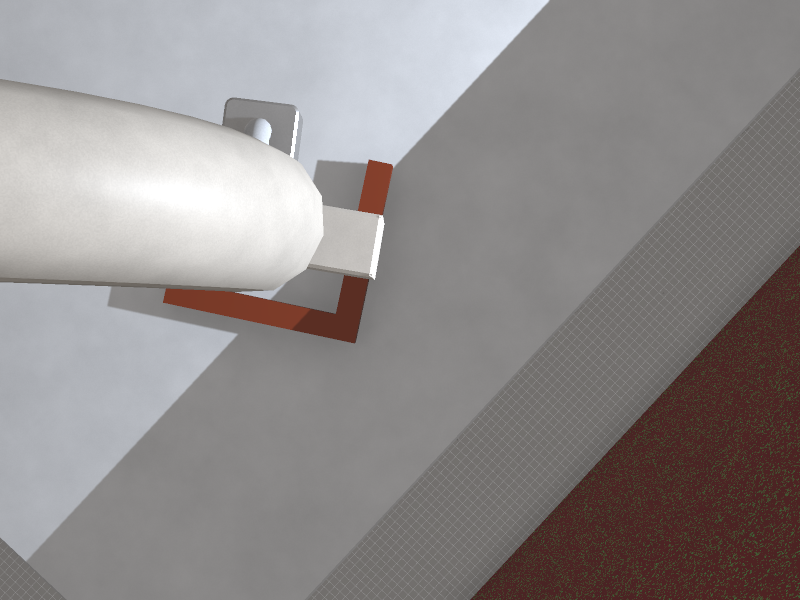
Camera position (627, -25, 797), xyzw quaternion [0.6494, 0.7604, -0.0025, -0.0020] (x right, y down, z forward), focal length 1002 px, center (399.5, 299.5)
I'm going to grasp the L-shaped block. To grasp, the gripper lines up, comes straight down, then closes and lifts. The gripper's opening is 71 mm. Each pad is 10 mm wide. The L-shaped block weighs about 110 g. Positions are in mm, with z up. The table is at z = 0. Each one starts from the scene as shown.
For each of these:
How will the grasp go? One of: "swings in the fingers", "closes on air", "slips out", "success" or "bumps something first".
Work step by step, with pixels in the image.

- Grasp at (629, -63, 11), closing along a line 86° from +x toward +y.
Open fingertips: (308, 290) and (396, 311)
Their height above the table: 11 mm
Way in: clear.
The fingers overlap it by 13 mm from their tips.
Width at the pads: 18 mm
Once gripped, the pads press on it head-on.
Weight: about 110 g
Center of mass: (308, 279), 38 mm horizontally from the middle of where it's gripped
The pads can hold that.
Answer: success

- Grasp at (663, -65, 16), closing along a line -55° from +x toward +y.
Open fingertips: (301, 363) and (383, 323)
Their height above the table: 16 mm
Way in: clear.
The fingers overlap it by 7 mm from their tips.
They meet a corner or a slope.
That's too steep for friction to hold.
Answer: slips out
